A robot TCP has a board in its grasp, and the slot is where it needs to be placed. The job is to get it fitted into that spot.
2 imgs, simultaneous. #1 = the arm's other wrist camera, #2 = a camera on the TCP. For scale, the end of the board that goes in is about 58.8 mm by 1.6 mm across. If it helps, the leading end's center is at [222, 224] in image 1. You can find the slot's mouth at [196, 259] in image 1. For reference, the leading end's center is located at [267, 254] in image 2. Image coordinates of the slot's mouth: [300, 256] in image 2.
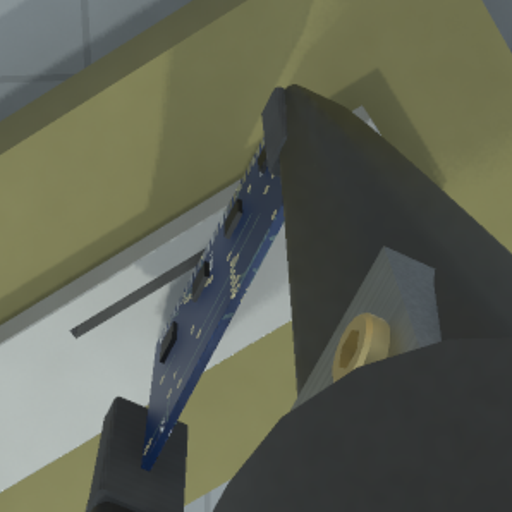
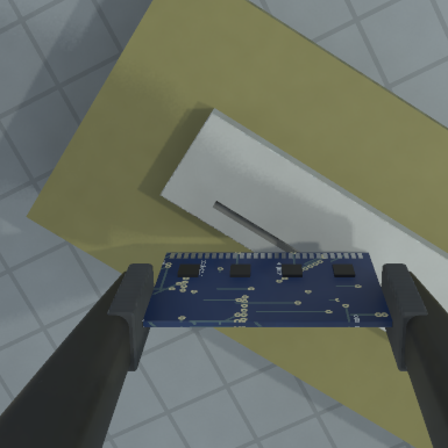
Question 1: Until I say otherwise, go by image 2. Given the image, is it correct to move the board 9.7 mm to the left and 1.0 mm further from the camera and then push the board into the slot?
Not yet. That move goes the wrong way. Swing the board's rear end 3° nearer to the camera, pivoting on its leading end. Turn it 32° clockwise, as seen from its rear end. Move the board 9.7 mm to the right and 1.0 mm further from the camera. Then push it straight in.

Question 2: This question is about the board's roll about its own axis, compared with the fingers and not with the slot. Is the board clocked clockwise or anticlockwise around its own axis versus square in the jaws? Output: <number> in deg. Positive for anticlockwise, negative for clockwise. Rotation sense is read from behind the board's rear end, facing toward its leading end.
0
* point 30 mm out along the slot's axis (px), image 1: [203, 340]
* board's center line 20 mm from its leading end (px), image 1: [222, 272]
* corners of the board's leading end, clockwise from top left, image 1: [283, 98], [290, 102], [165, 342], [158, 339]
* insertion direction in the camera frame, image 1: [-0.07, -0.25, 0.97]
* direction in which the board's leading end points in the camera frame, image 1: [0.00, -0.25, 0.97]
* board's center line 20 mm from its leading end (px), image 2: [267, 287]
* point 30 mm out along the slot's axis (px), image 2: [303, 300]
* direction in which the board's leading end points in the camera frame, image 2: [0.00, -0.25, 0.97]
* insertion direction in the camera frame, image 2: [0.03, -0.19, 0.98]
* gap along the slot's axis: 1.6 mm
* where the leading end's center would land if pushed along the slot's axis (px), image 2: [267, 252]
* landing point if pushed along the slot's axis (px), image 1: [221, 221]

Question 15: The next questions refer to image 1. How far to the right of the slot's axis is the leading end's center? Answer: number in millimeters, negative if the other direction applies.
+5.9

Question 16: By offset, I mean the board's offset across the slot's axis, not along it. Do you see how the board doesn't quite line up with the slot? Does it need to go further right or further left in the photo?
It needs to go further left.
